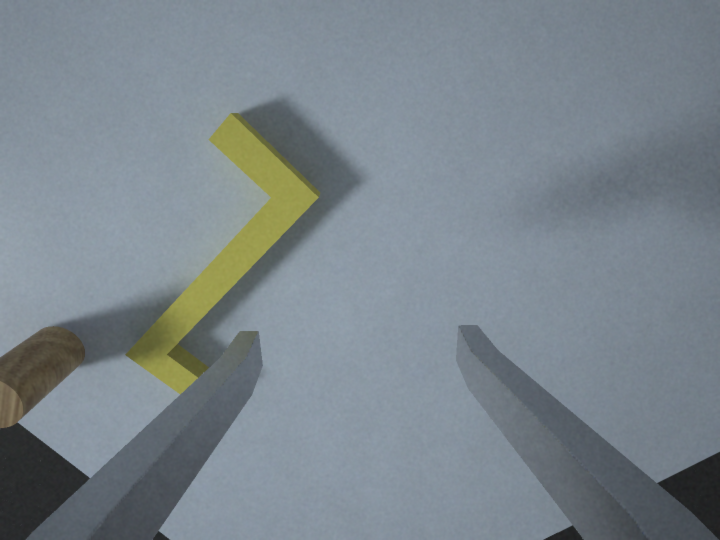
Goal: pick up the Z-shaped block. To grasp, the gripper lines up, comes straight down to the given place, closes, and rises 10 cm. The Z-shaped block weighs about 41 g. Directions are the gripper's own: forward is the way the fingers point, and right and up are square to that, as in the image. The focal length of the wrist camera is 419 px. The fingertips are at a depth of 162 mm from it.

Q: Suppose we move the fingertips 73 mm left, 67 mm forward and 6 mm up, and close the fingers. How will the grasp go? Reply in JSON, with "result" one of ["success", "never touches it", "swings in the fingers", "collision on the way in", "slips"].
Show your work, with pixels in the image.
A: Open fingertips: [146, 277] and [290, 274]
Their height above the table: 8 mm
Way in: clear.
The fingers overlap it by 5 mm from their tips.
Width at the pads: 38 mm
Once gripped, the pads press on it head-on.
Weight: about 41 g
Center of mass: [219, 276], 2 mm horizontally from the middle of where it's gripped
The pads can hold that.
Answer: {"result": "success"}

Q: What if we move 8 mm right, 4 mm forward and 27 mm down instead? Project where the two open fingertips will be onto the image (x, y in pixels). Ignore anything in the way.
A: [287, 401] and [469, 396]

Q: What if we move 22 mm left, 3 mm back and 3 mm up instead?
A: [199, 347] and [401, 341]

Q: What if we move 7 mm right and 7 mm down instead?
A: [279, 363] and [472, 357]

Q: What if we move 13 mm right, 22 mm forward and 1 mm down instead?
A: [301, 323] and [475, 318]

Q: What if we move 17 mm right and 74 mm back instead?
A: [270, 519] and [610, 509]

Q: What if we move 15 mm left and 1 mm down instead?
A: [221, 351] and [417, 345]

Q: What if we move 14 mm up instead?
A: [257, 316] and [459, 310]

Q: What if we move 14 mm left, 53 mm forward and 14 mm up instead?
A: [250, 269] and [404, 265]
